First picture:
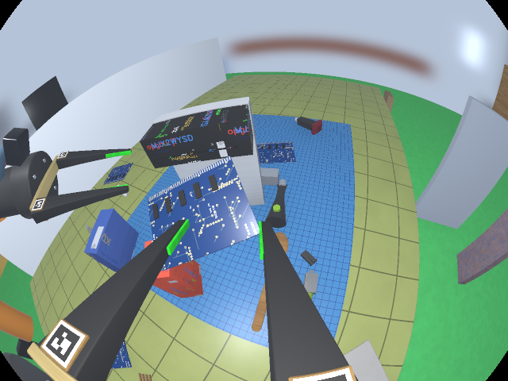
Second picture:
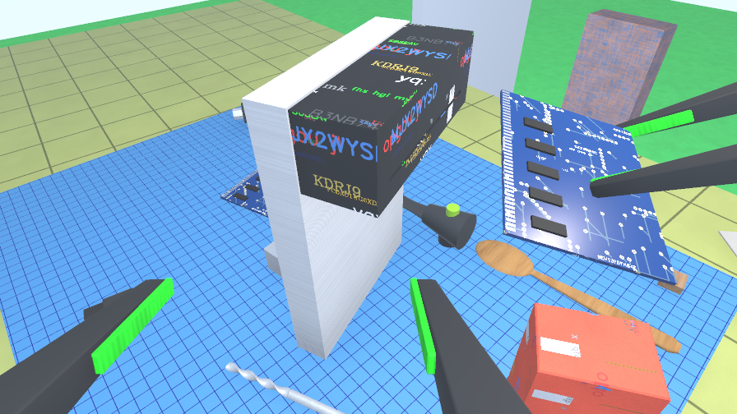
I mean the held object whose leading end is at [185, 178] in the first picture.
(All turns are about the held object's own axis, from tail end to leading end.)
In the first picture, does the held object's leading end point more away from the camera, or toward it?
Away
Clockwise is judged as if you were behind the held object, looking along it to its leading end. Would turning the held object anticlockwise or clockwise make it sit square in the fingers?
Clockwise
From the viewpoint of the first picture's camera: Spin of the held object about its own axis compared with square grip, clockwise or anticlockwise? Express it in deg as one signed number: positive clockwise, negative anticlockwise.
-13
